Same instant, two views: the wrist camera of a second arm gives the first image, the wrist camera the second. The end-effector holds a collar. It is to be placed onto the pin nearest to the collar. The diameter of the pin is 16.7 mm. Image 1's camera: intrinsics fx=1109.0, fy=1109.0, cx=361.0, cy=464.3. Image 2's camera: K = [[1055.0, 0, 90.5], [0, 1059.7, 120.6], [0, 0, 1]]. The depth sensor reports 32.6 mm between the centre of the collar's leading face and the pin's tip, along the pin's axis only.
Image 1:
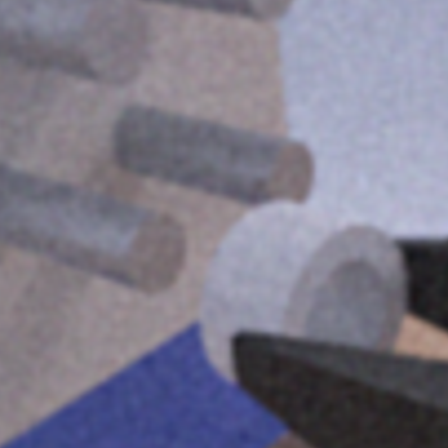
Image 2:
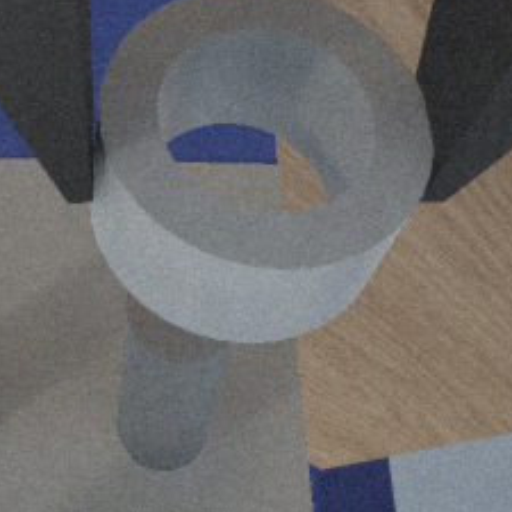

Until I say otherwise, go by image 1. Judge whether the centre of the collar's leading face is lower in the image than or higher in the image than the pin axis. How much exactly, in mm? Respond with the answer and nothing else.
lower, 0.9 mm

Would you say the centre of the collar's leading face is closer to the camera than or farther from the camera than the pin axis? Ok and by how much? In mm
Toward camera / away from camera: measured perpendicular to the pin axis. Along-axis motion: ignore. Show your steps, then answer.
Image 1: leading end at [267, 295], pin at [158, 254]
Image 2: leading end at [235, 204], pin at [183, 308]
Let g be the gap along the axis, d the offset away from image 1's camera, and s the offset downward in image 1
s ≈ 0.9 mm
In image 1 it looks 21.1 mm out along the axis: 0.73 g + 0.68 d = 21.1
In image 2 it looks 3.9 mm across the axis (right is positive): -0.9 d + 0.44 s = 3.9
Solving: g = 32.5 mm, d = -3.9 mm
=> closer, 3.9 mm

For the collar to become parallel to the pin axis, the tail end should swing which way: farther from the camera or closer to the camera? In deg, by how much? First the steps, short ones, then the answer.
If it were straight, the collar would be seen about 53° from end-on
It's seen about 49° from end-on
Its tail end leans 53 - 49 = 4° closer to the camera, so its leading end points farther from the camera
=> farther, 4 degrees
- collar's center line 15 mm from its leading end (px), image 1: [328, 316]
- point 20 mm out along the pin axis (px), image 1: [231, 278]
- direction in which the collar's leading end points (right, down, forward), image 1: [-0.77, -0.33, 0.54]
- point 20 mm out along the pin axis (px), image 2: [194, 241]
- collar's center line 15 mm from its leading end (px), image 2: [258, 137]
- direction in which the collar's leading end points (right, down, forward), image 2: [-0.05, 0.54, 0.84]
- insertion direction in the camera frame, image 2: [0.00, 0.57, 0.82]
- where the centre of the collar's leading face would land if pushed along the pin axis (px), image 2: [209, 319]
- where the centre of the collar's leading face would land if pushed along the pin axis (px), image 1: [144, 254]
